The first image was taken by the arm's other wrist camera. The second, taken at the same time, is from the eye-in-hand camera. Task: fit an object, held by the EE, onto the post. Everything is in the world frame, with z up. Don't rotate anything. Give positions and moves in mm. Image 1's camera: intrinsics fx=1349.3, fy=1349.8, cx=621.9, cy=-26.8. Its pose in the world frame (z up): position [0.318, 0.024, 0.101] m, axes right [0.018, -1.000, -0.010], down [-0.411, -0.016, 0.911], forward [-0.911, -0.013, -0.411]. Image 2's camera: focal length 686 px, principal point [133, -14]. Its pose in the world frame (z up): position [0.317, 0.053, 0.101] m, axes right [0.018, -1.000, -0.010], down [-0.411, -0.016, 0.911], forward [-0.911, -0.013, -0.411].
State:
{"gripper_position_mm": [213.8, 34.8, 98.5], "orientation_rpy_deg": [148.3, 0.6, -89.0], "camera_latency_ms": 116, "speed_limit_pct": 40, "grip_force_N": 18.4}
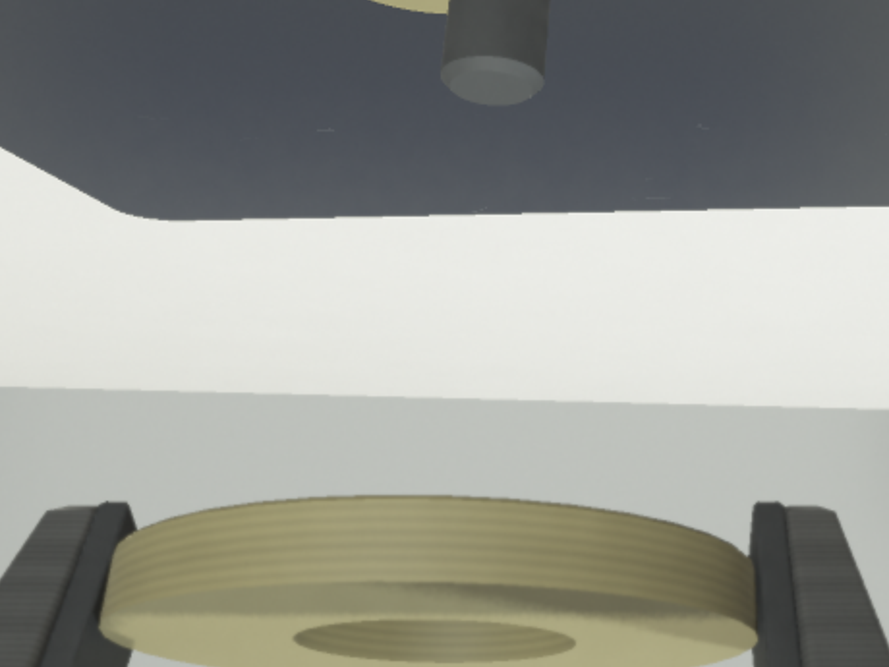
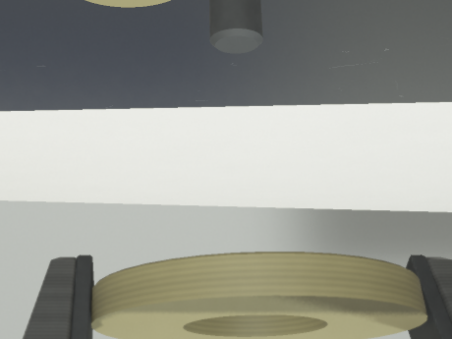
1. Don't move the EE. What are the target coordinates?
[213.8, 34.8, 98.5]
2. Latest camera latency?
116 ms
